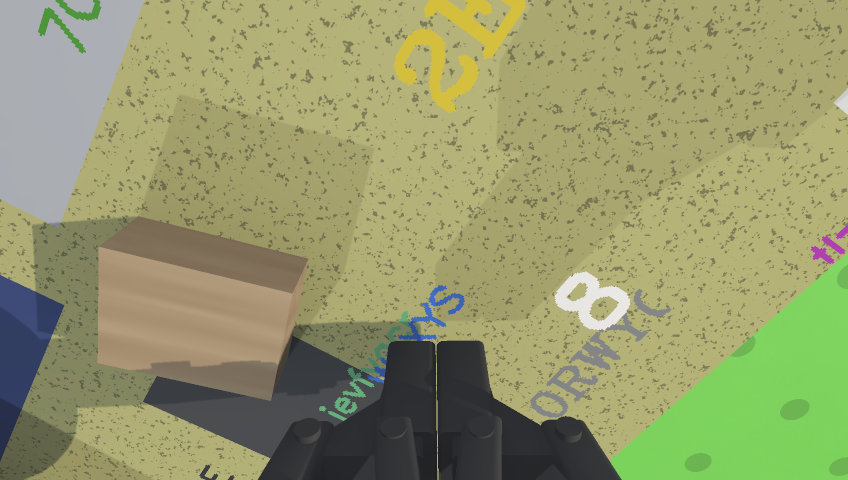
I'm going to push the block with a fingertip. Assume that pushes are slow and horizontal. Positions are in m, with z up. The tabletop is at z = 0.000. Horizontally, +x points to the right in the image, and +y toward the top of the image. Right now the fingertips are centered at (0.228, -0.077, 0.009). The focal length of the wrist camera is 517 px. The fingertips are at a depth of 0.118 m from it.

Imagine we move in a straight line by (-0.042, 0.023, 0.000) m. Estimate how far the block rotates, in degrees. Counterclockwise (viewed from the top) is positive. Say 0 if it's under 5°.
26
